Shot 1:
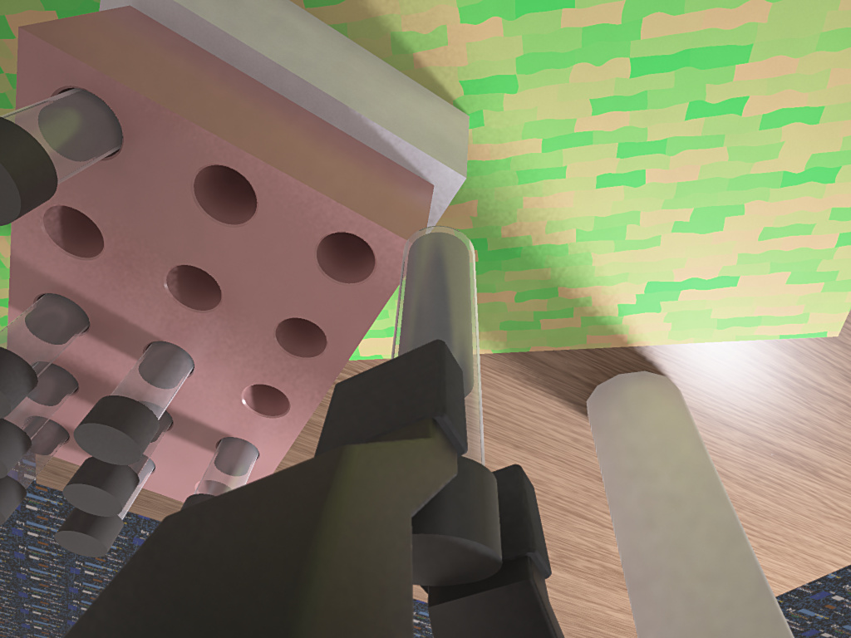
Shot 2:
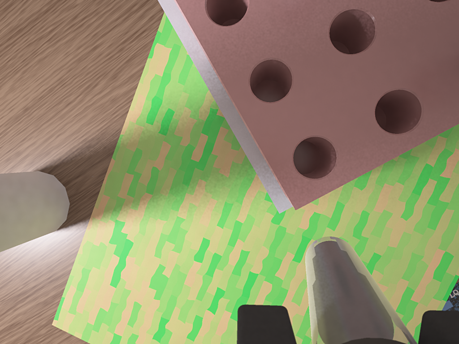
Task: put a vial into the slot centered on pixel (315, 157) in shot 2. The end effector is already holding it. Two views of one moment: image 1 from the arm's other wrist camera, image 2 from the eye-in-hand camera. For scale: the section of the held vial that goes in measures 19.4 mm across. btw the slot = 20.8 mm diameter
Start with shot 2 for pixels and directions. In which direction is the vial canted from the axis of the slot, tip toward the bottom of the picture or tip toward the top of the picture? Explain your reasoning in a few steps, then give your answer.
Tip at (330, 260)
30 mm back along its center line: (343, 297)
If it were straight, that would be at (359, 301)
The difference has a component of 3.2 px toward the top of the picture
At about 3.45 px/mm, that's 3.2 / 3.45 = 0.9 mm
Its rear end leans asin(0.9 / 30) = 2° that way, so its tip points toward the bottom of the picture
=> Down

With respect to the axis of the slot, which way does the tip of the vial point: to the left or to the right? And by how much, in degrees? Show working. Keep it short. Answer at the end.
Tip at (330, 260)
30 mm back along its center line: (343, 297)
If it were straight, that would be at (359, 301)
The difference has a component of 15.5 px to the left
At about 3.72 px/mm, that's 15.5 / 3.72 = 4.2 mm
Its rear end leans asin(4.2 / 30) = 8° that way, so its tip points to the right
=> Right, 8°

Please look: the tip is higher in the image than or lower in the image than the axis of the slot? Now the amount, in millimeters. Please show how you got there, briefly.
Tip at (330, 260), slot at (315, 157)
Gap along the axis ≈ 28.8 mm
Pushed straight in, it lands at (315, 238)
Its miss has a component of 80.2 px toward the bottom of the picture
Scale that way ≈ 2.0 px/mm
Offset = 80.2 / 2.0 = 40.1 mm
=> Lower, 40.1 mm
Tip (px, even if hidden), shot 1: (438, 253)
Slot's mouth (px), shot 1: (345, 259)
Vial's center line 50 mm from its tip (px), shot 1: (433, 406)
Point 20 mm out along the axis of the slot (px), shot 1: (332, 292)
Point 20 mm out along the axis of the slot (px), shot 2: (325, 158)
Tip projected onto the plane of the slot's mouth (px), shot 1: (444, 207)

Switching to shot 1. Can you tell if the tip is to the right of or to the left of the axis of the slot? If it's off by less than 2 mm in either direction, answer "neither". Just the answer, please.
Right

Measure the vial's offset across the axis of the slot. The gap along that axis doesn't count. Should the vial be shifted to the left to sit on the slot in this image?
Yes
